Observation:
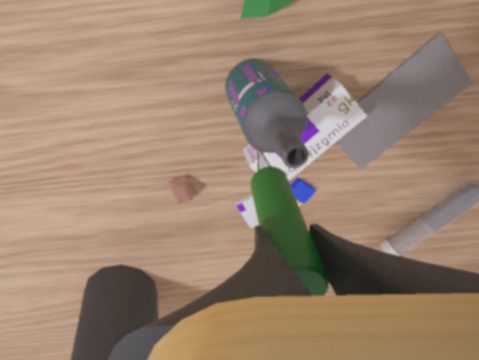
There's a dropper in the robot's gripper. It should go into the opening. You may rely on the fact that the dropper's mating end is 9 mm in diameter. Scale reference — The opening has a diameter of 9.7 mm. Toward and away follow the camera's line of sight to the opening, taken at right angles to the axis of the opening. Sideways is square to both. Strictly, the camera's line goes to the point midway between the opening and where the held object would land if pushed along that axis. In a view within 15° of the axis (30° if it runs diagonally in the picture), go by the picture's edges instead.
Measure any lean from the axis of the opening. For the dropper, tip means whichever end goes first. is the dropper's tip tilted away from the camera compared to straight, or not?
yes

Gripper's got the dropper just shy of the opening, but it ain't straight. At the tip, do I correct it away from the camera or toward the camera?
Toward

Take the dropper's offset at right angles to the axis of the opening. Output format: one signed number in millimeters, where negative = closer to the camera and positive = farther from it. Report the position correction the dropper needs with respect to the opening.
17.1

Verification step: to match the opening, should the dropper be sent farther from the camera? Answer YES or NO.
YES

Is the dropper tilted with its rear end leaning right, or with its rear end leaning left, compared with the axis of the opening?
left

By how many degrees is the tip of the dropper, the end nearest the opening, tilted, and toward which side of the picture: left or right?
3° to the right
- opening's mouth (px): (296, 157)
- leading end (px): (258, 149)
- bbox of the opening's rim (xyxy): [286, 148, 305, 165]
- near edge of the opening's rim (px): (292, 149)
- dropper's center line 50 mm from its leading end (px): (273, 197)
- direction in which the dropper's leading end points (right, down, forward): [0.06, -0.54, 0.84]
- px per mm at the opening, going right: 2.1
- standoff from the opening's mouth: 4.6 mm
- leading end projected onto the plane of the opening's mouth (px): (256, 145)
